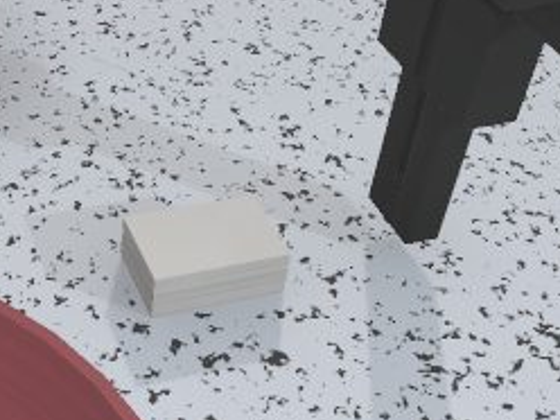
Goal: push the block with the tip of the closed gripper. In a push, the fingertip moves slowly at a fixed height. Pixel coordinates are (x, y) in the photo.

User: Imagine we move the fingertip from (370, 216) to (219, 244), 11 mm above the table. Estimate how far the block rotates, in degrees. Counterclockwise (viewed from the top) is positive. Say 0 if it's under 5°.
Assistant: 0
